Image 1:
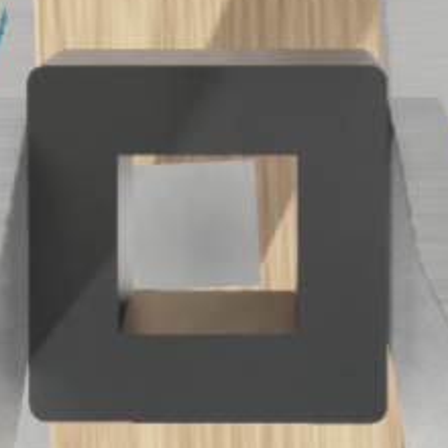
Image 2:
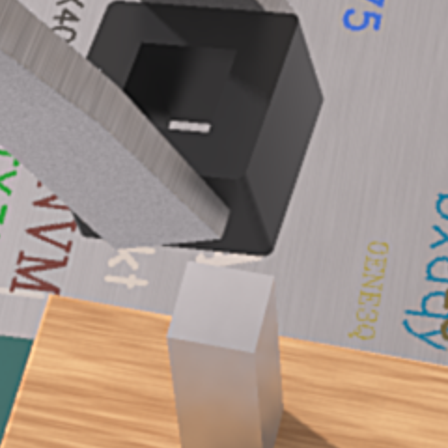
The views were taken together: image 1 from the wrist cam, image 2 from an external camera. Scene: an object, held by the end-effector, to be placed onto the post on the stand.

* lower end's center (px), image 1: (214, 210)
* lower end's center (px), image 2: (203, 165)
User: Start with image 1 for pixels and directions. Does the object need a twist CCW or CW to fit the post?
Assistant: It needs a 3° twist CCW.
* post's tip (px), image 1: (195, 225)
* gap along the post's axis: 44.9 mm
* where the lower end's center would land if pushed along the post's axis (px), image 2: (219, 317)
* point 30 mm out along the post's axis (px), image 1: (193, 217)
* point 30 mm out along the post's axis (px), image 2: (210, 206)
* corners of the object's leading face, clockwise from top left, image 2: (140, 78), (326, 94), (271, 259), (77, 237)
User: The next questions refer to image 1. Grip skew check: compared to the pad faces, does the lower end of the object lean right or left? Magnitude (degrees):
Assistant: right, 2°
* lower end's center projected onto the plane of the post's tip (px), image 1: (213, 222)
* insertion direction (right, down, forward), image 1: [0.00, 0.15, 0.99]
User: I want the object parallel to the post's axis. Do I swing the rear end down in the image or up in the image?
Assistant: up
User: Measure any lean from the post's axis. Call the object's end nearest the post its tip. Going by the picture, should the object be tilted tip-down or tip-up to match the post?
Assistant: tip-down
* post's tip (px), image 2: (220, 306)
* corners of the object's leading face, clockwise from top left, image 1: (51, 48), (376, 48), (376, 371), (53, 369)
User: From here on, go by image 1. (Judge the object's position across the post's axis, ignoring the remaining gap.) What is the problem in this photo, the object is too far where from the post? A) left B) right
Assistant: B
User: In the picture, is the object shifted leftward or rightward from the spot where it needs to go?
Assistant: It's shifted rightward.
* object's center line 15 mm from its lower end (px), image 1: (208, 237)
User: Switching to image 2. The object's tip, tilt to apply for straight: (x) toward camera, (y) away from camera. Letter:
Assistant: y
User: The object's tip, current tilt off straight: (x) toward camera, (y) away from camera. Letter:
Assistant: x
